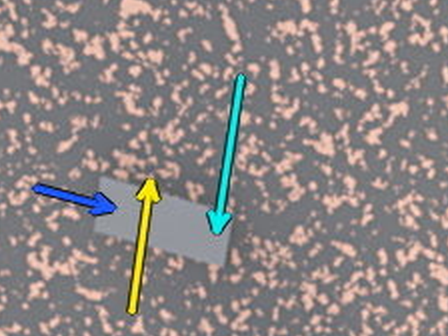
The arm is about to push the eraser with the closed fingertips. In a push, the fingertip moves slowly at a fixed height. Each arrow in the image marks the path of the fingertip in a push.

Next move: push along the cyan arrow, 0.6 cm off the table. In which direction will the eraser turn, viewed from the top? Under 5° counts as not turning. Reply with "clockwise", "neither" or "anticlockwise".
clockwise
